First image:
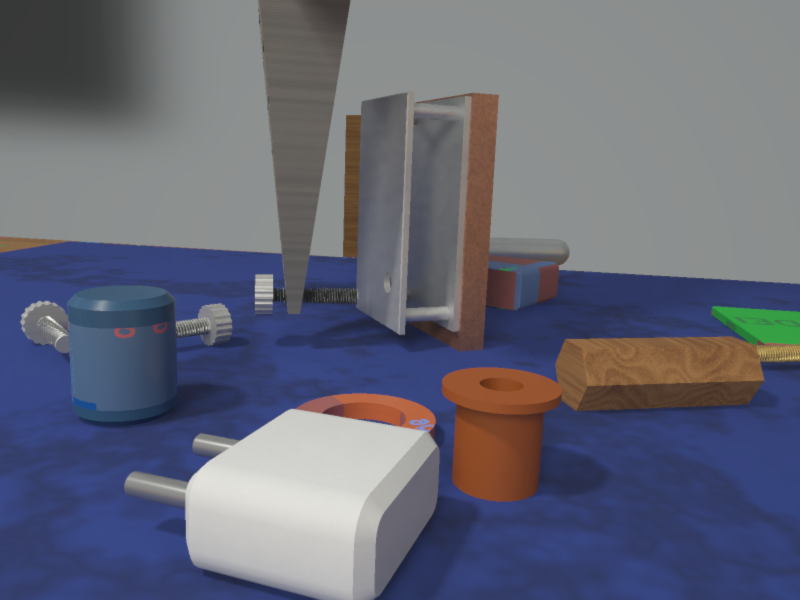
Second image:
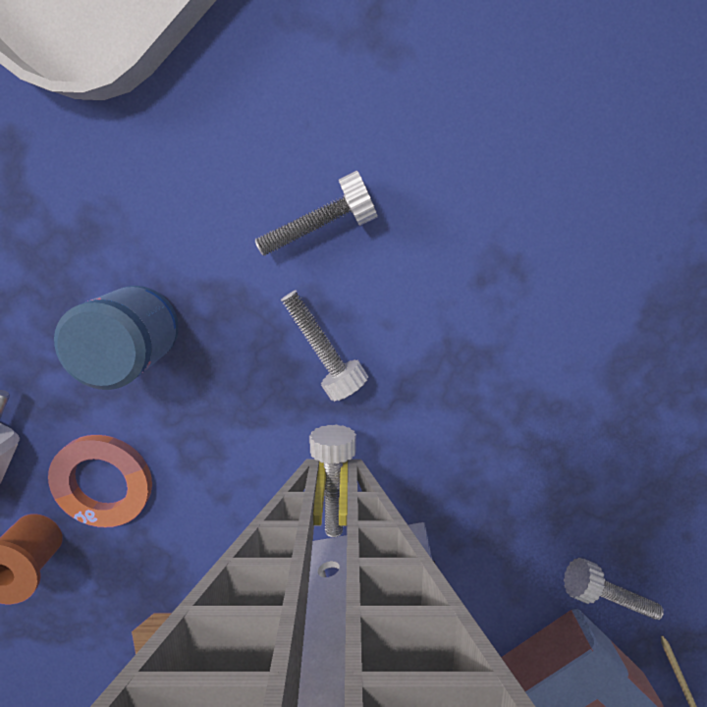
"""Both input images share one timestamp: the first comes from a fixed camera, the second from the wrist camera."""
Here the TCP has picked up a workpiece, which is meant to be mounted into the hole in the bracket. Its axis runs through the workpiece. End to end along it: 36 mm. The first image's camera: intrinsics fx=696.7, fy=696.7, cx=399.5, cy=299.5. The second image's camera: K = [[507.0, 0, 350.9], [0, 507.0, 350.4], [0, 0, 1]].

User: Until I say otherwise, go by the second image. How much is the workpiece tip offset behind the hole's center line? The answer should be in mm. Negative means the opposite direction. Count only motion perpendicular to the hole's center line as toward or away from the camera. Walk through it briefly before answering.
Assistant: The second image: tip at (334, 531), hole at (328, 569)
The first image: tip at (357, 296), hole at (387, 282)
Let g be the gap along the axis, d the offset away from the second image's camera, and s the offset to the right in the second image
s ≈ 4.9 mm
In the second image it looks 10.5 mm out along the axis: 0.78 g + 0.62 d - 0.01 s = 10.5
In the first image it looks 4.7 mm across the axis (down is positive): 1.0 d + 0.03 s = 4.7
Solving: g = 9.9 mm, d = 4.6 mm
So: 4.6
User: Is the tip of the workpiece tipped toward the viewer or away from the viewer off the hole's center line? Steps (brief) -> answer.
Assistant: If it were straight, the workpiece would be seen about 55° from end-on
It's seen about 53° from end-on
Its back end leans 55 - 53 = 2° toward the viewer, so its tip points away from the viewer
So: away
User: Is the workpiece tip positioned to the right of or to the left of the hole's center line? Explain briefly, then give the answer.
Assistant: Tip at (334, 531), hole at (328, 569)
Gap along the axis ≈ 9.9 mm
Pushed straight in, it lands at (340, 556)
Its miss has a component of 14.7 px to the right
Scale that way ≈ 3.02 px/mm
Offset = 14.7 / 3.02 = 4.9 mm
So: right
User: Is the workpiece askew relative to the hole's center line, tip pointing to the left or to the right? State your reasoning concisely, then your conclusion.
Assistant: Tip at (334, 531)
30 mm back along its center line: (333, 451)
If it were straight, that would be at (314, 452)
The difference has a component of 18.5 px to the right
At about 3.18 px/mm, that's 18.5 / 3.18 = 5.8 mm
Its back end leans asin(5.8 / 30) = 11° that way, so its tip points to the left
So: left
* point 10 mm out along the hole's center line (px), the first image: (361, 283)
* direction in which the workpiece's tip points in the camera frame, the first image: [0.98, 0.01, 0.19]
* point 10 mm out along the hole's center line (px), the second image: (321, 544)
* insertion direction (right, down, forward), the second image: [0.20, 0.94, 0.28]
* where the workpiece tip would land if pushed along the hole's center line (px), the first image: (383, 295)
